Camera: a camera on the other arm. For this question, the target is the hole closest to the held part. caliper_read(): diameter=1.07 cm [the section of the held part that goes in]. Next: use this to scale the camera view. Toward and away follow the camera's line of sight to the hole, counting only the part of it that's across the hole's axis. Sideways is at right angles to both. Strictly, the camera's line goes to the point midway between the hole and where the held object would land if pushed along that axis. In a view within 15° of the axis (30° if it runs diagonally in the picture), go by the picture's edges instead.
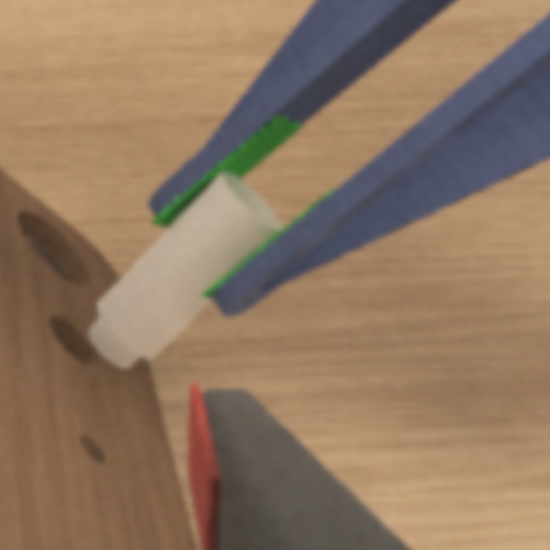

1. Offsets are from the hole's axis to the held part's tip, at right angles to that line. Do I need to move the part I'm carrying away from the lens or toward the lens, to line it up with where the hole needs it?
I need to move it toward the lens.
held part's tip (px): (108, 348)
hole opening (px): (71, 339)
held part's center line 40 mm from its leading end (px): (252, 201)
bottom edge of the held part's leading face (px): (127, 367)
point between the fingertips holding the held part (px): (189, 261)
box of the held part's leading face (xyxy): [88, 329, 128, 368]
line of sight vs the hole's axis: 70°
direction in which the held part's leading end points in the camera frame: [-0.65, 0.65, 0.40]
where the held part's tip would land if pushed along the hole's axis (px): (97, 358)
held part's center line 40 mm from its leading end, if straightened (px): (261, 211)
